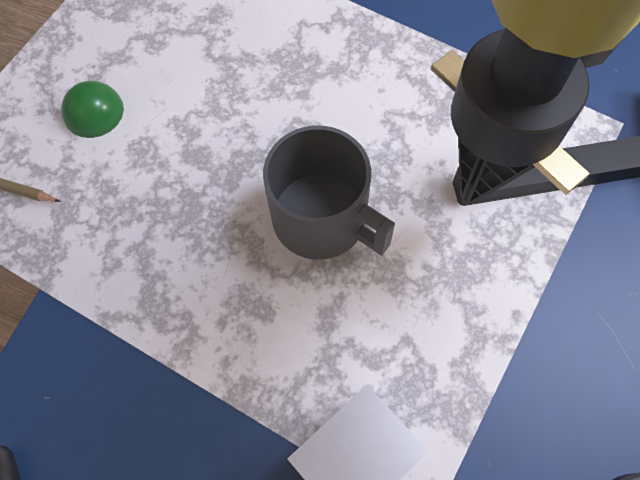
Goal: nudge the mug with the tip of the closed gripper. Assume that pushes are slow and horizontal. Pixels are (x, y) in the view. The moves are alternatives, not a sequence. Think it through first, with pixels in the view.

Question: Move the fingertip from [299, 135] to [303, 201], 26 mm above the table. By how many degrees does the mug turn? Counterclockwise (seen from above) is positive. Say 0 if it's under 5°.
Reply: Center of mass: [324, 202]
Looking along the push, its line passes 17 mm right of the center of mass.
Pushing on the right turns it counterclockwise.
Answer: 29

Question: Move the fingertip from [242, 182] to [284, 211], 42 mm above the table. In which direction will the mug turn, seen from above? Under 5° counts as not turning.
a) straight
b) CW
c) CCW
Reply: Center of mass: [324, 202]
Looking along the push, its line passes 28 mm right of the center of mass.
Pushing on the right turns it counterclockwise.
Answer: c
